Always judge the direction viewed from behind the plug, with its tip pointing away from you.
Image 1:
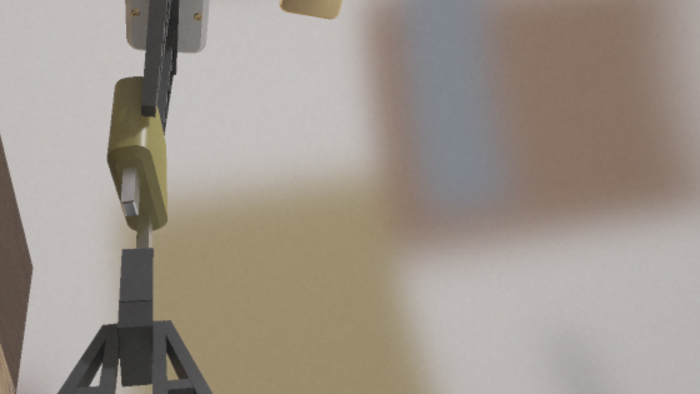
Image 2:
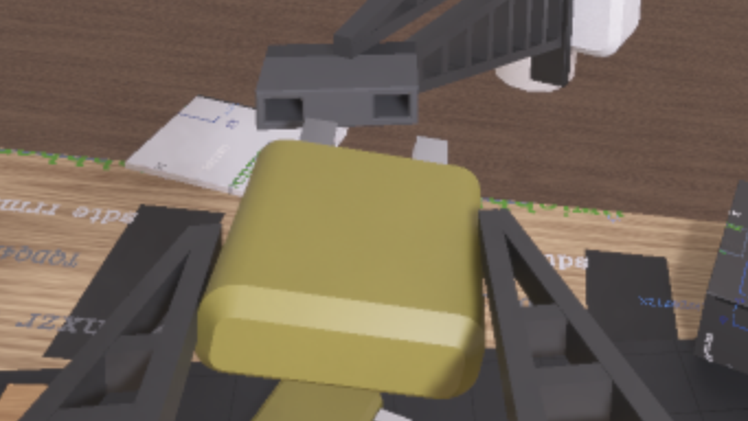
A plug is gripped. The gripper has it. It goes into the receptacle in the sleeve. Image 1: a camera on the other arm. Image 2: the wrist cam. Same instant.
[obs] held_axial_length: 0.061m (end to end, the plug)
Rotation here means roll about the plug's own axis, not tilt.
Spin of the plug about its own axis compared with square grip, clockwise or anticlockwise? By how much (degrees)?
clockwise, 11°
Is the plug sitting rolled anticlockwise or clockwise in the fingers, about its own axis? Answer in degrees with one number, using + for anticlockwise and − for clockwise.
-11
